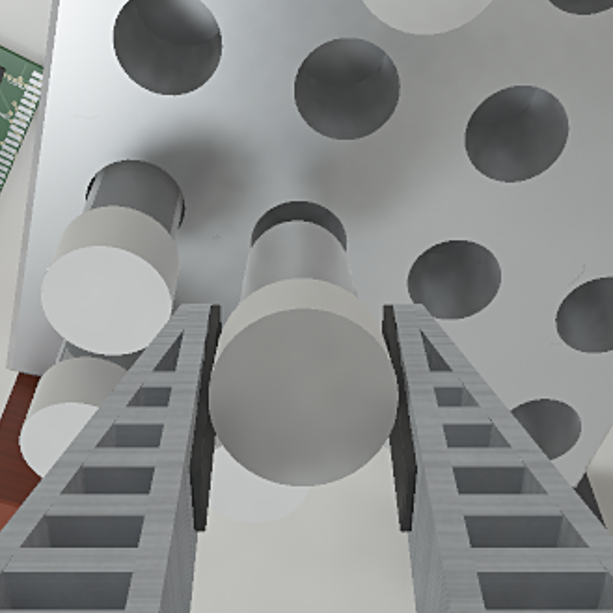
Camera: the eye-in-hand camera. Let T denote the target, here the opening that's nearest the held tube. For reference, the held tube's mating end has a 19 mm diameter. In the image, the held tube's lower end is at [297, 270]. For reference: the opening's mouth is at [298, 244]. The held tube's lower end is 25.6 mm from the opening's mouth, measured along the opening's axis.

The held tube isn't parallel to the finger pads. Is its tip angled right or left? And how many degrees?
left, 1°
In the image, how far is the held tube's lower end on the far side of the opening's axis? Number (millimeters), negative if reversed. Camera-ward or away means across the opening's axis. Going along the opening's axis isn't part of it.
-8.9
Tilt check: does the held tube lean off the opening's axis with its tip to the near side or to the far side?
far side
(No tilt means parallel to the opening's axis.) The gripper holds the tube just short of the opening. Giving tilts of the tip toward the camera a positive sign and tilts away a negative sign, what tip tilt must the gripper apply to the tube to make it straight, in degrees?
+18°
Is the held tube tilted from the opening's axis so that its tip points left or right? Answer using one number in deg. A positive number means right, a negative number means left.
-1
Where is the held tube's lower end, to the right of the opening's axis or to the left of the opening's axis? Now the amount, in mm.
left, 0.3 mm
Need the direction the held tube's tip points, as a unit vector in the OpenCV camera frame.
[-0.01, -0.29, 0.96]
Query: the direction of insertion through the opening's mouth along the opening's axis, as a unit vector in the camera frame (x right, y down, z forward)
[0.00, -0.57, 0.82]
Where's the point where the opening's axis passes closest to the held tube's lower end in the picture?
[299, 310]
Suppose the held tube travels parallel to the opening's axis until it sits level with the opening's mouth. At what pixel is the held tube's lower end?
[297, 206]
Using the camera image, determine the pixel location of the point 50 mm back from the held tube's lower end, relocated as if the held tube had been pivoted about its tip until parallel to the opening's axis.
[297, 450]
